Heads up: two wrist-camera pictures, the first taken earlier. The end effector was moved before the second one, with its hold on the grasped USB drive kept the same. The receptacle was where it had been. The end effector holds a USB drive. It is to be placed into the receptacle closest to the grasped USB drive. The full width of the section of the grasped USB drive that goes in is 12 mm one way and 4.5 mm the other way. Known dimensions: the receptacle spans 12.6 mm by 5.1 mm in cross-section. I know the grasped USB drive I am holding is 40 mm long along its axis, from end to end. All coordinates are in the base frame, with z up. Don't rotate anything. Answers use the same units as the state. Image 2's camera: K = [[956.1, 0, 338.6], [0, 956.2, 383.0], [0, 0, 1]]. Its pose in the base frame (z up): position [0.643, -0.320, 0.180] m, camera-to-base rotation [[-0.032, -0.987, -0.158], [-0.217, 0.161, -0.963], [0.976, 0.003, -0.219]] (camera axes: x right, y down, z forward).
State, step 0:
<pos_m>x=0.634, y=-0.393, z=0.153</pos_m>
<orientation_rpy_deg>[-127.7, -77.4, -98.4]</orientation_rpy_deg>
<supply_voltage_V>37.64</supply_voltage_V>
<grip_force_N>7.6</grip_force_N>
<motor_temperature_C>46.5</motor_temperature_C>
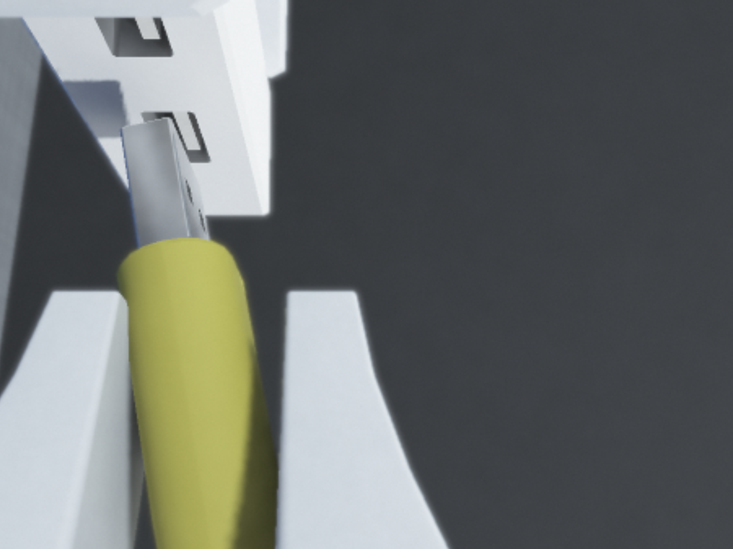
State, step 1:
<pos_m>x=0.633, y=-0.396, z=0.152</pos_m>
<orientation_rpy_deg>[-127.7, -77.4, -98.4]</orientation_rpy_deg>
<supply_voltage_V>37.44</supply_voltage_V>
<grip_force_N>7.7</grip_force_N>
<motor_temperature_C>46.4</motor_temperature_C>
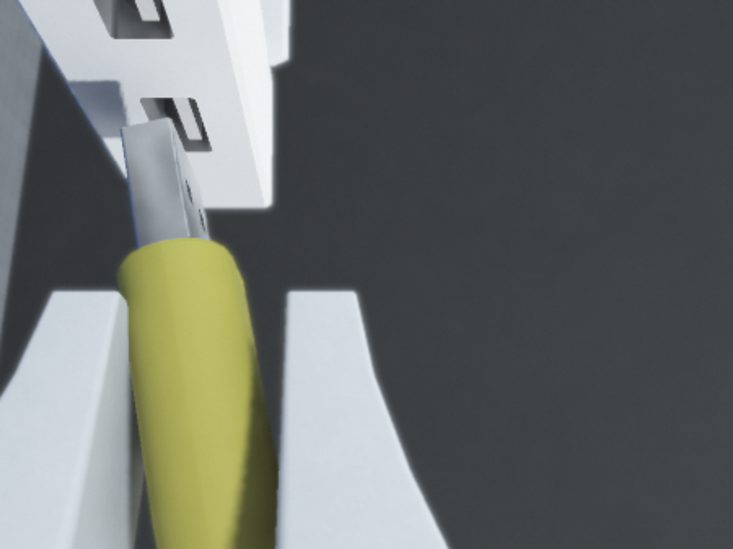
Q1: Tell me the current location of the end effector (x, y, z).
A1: x=0.633, y=-0.396, z=0.152
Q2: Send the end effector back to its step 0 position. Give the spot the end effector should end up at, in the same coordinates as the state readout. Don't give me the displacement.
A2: x=0.634, y=-0.393, z=0.153
